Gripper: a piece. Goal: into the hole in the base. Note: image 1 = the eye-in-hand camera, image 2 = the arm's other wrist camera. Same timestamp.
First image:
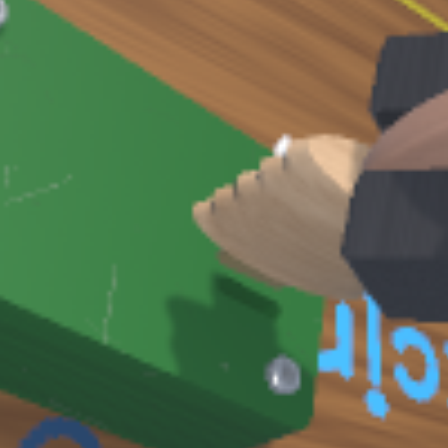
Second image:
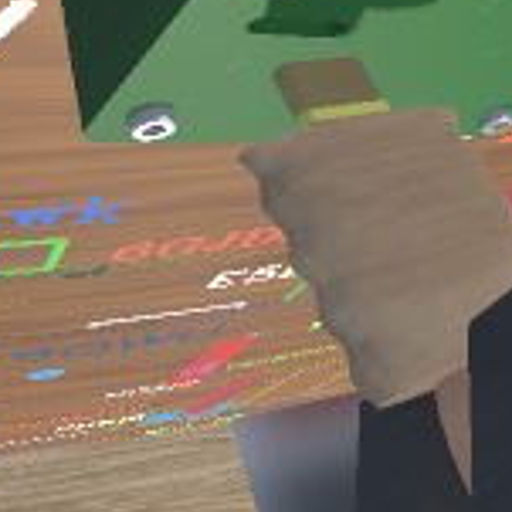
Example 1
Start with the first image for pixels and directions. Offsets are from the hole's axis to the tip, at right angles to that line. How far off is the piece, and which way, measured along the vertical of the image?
2.9 mm toward the top

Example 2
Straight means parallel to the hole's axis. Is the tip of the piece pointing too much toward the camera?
No

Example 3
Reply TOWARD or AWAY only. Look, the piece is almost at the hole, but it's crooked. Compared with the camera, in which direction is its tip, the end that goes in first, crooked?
AWAY
